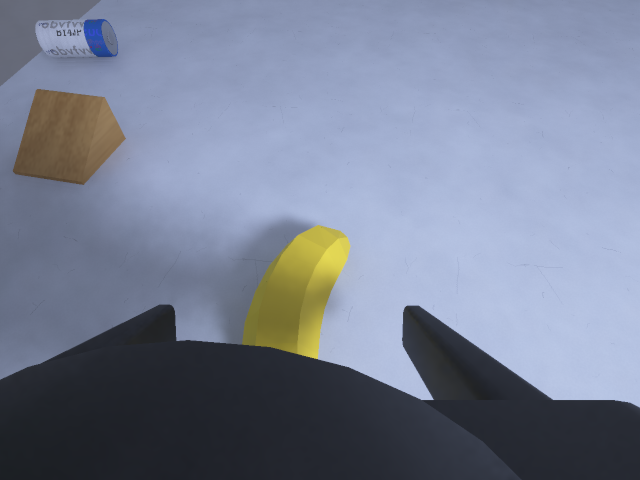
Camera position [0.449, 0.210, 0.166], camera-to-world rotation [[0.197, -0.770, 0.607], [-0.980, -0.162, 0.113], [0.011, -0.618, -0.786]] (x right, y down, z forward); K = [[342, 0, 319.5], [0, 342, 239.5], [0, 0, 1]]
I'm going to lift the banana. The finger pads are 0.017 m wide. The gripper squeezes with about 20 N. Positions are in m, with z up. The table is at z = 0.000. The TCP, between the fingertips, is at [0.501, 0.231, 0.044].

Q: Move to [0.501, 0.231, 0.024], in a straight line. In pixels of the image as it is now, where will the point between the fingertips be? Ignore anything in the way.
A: [292, 345]

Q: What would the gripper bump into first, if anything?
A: Nothing

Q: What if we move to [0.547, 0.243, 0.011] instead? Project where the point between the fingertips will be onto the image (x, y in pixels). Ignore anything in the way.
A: [293, 267]

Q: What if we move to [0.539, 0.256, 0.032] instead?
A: [261, 254]

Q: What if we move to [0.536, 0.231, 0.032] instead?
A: [310, 267]

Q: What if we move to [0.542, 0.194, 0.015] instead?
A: [384, 288]

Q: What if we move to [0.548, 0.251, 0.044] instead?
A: [272, 224]
